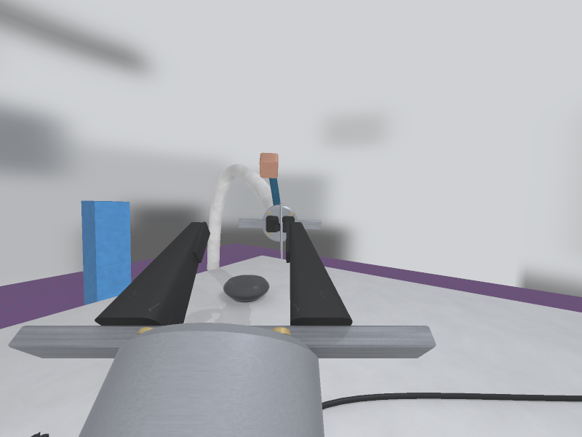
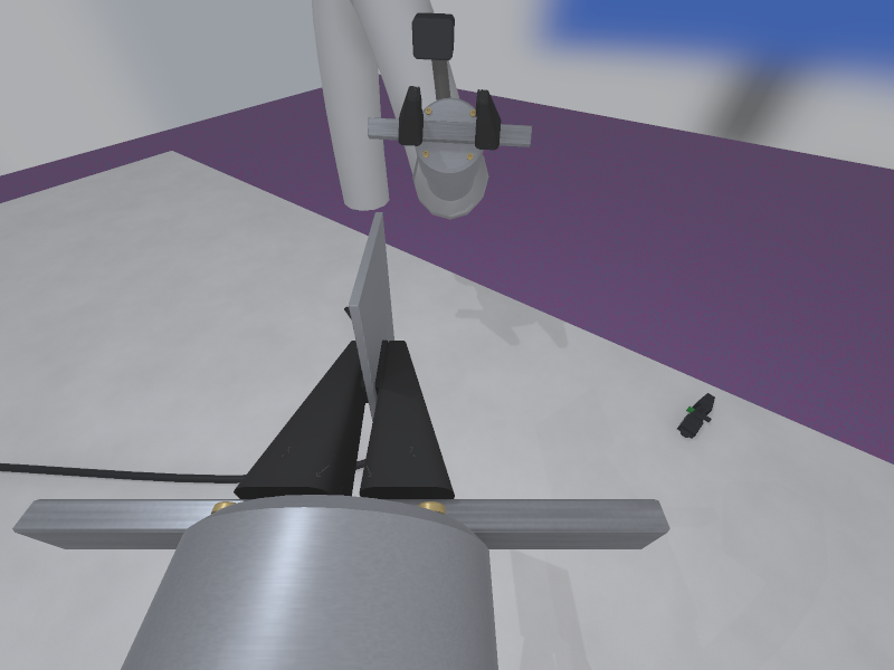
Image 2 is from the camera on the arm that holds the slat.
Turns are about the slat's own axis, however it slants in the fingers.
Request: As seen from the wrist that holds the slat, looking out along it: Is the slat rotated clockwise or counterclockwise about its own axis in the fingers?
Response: clockwise
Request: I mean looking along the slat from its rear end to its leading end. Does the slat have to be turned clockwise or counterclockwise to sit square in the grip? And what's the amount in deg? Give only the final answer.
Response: counterclockwise, 2 degrees
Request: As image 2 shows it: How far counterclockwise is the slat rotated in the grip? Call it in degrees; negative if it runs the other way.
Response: -2
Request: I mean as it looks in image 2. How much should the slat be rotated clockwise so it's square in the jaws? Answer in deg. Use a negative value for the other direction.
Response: -2
